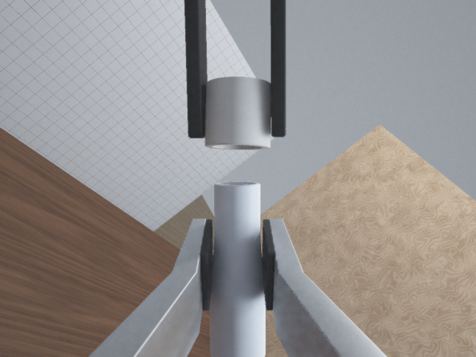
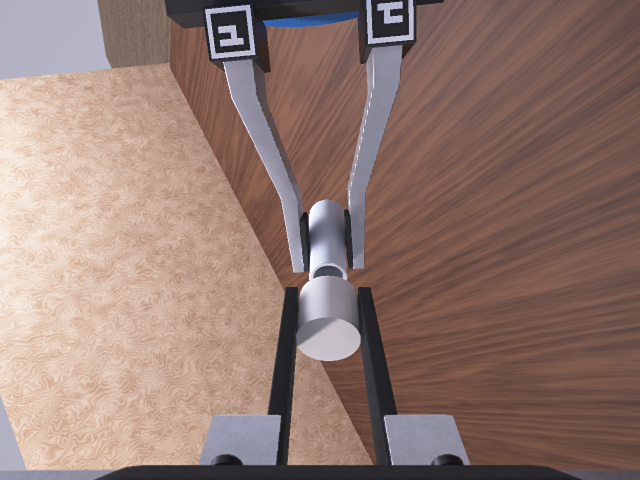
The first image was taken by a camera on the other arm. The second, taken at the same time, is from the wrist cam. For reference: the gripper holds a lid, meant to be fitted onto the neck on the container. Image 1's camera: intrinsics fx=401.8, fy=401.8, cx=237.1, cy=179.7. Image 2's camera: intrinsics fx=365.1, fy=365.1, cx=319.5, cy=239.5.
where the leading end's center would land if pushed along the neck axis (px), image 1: (237, 183)
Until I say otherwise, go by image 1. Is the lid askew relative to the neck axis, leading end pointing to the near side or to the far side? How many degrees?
near side, 4.8°
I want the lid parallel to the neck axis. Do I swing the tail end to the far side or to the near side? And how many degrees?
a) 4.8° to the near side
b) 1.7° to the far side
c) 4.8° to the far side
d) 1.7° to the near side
a
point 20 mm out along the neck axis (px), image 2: (329, 315)
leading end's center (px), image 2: (328, 297)
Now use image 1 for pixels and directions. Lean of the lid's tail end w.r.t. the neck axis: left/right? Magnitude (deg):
right, 1.5°
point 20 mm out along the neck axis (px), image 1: (237, 115)
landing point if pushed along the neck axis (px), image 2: (328, 278)
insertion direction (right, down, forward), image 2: [0.01, -0.49, 0.87]
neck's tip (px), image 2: (328, 278)
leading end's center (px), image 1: (237, 147)
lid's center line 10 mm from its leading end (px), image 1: (238, 113)
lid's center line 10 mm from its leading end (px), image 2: (328, 319)
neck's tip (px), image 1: (237, 183)
